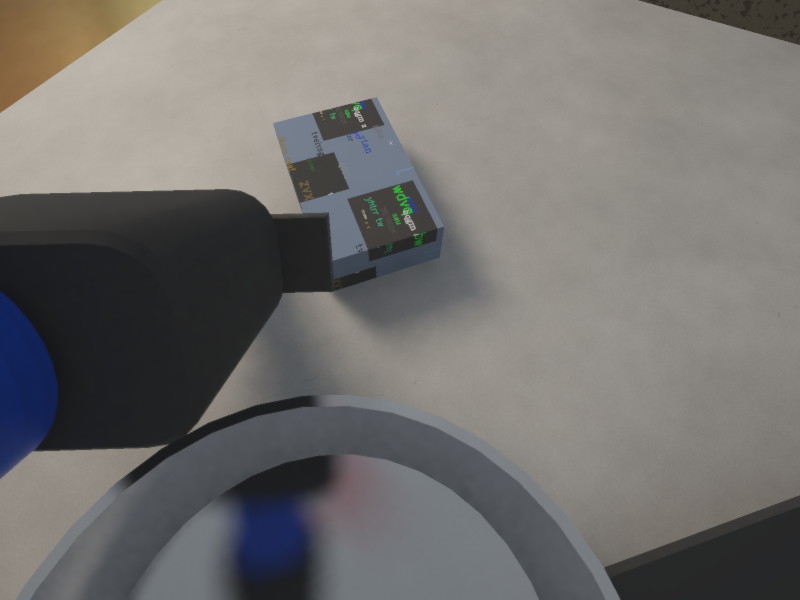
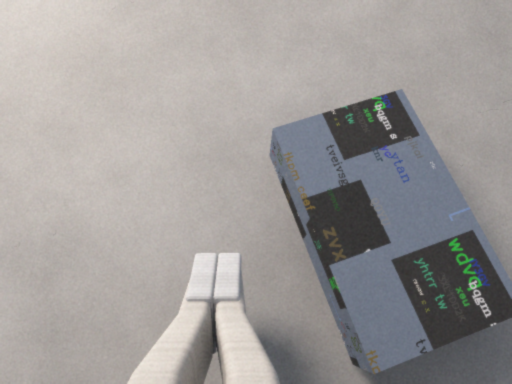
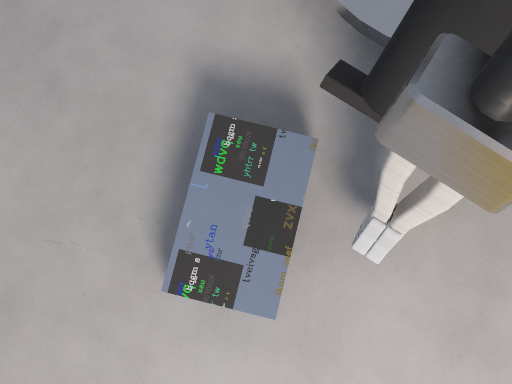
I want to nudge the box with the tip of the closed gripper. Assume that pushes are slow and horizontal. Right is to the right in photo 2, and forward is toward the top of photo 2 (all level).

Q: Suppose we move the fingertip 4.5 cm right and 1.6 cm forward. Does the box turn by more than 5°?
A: No

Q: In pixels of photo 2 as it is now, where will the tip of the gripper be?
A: (352, 232)

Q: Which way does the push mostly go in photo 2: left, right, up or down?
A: right

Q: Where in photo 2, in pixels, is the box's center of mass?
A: (378, 221)

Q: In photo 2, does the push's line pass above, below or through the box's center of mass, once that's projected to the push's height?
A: Through it
